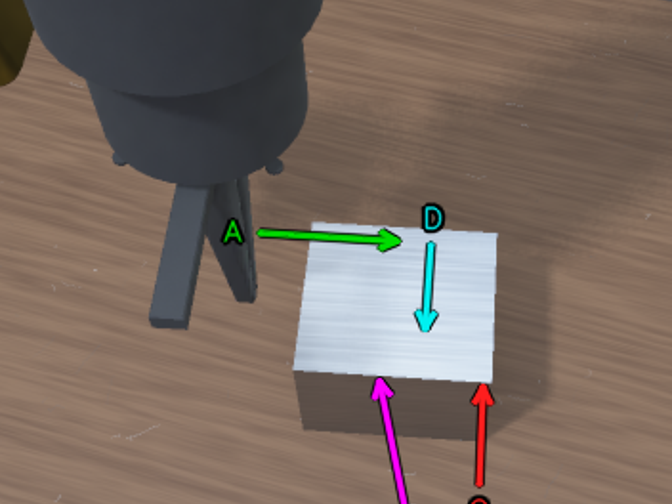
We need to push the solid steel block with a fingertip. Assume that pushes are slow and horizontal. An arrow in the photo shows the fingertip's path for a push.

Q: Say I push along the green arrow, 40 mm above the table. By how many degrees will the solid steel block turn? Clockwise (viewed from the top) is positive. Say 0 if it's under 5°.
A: 30
